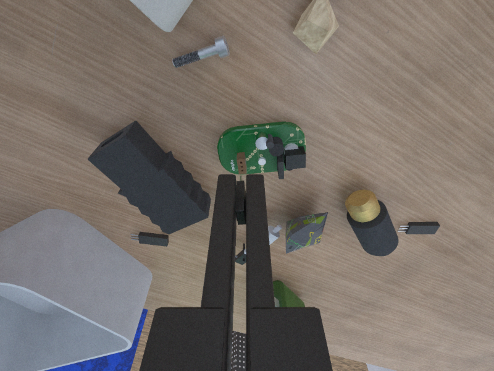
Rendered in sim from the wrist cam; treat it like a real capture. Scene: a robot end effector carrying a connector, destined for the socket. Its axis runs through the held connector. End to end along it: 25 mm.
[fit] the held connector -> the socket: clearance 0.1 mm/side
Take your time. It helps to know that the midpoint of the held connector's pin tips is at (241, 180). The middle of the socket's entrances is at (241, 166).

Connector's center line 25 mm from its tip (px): (240, 217)
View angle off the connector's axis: 38°
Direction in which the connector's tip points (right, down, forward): [0.00, -0.64, 0.77]
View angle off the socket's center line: 35°
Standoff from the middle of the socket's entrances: 0.0093 m
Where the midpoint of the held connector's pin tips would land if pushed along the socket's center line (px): (241, 169)
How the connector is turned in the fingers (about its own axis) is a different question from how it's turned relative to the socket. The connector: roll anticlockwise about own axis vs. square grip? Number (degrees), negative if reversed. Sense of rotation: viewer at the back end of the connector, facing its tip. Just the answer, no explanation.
+6
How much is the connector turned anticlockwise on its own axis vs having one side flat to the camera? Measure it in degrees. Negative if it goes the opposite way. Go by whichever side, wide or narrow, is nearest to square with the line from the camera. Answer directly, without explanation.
+8
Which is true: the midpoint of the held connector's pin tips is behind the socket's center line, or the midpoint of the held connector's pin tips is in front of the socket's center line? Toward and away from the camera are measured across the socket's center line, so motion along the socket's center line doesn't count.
Behind
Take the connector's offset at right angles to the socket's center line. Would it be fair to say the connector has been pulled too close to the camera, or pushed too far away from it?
pushed
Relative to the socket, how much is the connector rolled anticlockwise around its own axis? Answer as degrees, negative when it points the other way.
0
